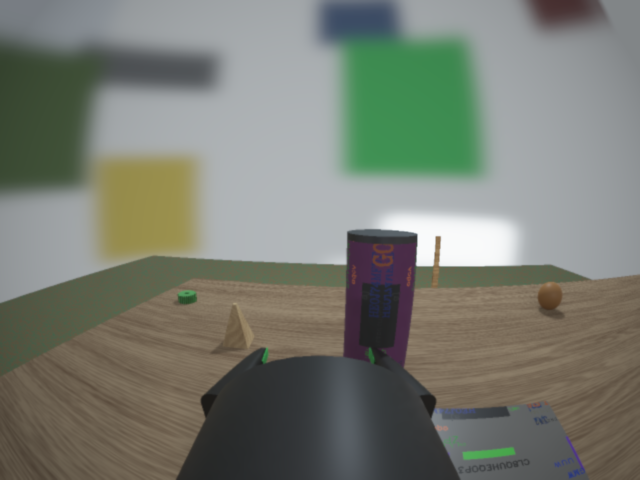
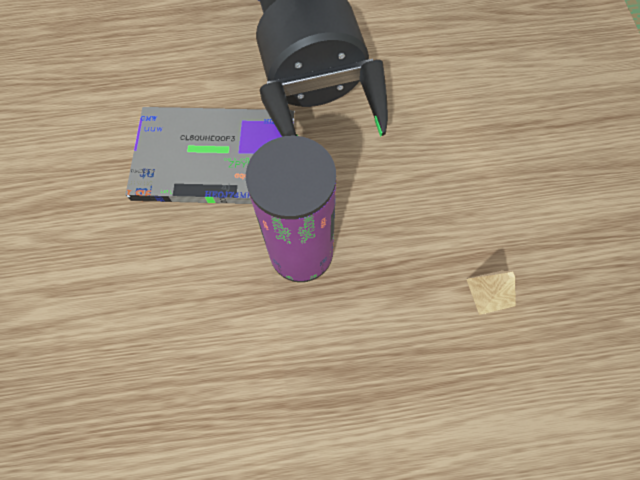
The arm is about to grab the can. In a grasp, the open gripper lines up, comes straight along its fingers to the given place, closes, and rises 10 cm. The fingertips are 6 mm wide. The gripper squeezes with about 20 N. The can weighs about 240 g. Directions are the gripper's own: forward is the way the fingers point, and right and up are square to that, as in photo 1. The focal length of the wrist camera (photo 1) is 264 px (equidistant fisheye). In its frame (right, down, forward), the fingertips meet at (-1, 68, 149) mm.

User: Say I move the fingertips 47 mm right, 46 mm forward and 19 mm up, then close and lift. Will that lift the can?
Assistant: Yes

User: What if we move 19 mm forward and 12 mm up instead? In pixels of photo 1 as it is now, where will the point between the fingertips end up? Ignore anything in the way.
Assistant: (318, 321)

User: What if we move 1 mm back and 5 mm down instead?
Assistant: (318, 360)

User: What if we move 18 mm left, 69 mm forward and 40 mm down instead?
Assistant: (298, 350)

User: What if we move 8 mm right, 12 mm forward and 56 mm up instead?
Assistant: (331, 258)
